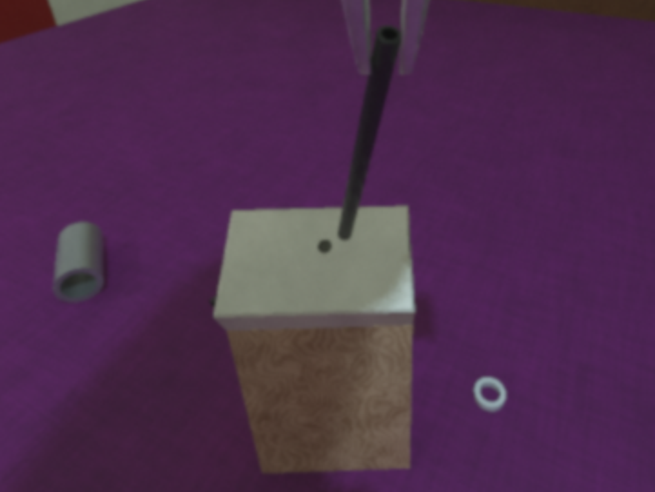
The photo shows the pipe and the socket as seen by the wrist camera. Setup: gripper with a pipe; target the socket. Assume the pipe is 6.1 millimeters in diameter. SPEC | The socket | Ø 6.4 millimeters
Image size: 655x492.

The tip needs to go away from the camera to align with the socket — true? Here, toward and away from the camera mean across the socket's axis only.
yes
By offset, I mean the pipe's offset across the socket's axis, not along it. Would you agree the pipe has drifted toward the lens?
Yes
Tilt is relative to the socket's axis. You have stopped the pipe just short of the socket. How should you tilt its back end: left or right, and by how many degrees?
Left, 8°
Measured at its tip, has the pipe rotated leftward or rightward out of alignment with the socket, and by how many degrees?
Leftward, 8°
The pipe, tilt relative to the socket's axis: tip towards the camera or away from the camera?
away
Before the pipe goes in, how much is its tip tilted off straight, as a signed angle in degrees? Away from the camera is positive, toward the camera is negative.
+3°
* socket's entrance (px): (324, 246)
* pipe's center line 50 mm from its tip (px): (357, 176)
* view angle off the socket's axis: 22 degrees
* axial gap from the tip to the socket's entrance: 15 mm
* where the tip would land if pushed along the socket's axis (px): (347, 247)
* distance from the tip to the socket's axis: 10 mm
